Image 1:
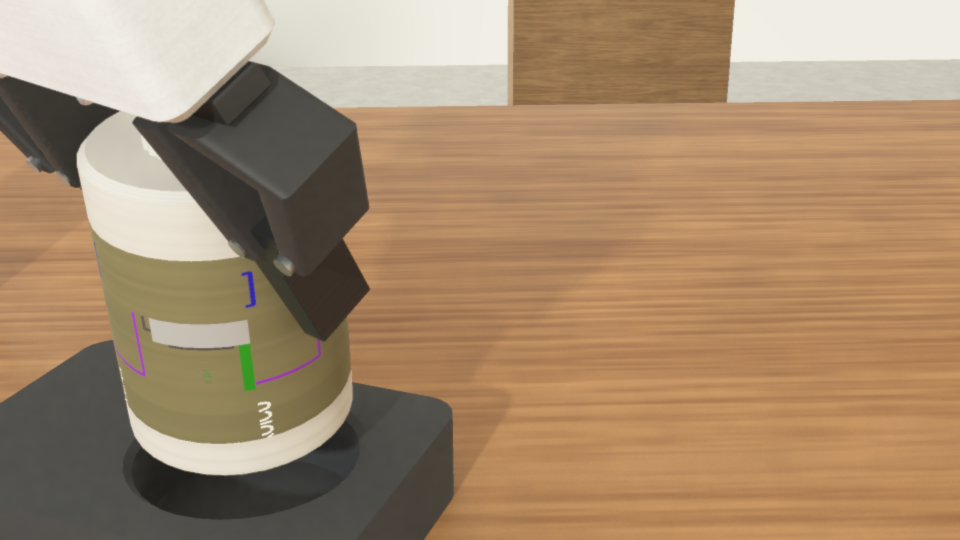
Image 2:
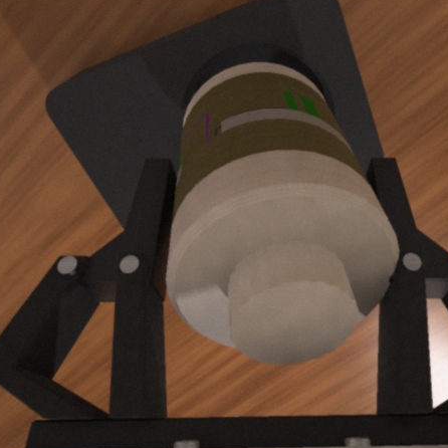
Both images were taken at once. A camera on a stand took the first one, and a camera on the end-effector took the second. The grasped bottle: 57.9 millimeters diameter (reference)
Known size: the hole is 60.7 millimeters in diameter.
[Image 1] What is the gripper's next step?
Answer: Tilt the grasped bottle's back end 9° away from the camera, pivoting on its leading end. Then slide it straight in.
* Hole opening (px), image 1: (247, 448)
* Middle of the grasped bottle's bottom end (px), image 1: (244, 405)
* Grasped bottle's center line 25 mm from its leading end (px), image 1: (233, 328)
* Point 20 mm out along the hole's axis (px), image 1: (240, 383)
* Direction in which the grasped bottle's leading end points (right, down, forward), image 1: [-0.01, 0.85, 0.53]
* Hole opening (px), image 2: (258, 120)
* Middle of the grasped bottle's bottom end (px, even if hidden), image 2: (257, 131)
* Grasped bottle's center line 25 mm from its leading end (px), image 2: (264, 165)
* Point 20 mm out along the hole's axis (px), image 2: (257, 139)
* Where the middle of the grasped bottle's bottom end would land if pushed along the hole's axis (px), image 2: (258, 120)
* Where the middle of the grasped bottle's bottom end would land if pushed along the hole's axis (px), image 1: (248, 447)

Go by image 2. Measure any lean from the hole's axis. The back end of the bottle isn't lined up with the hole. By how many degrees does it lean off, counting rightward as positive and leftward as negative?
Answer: +7°

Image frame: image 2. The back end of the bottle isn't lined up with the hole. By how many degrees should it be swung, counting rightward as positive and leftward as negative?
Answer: -7°
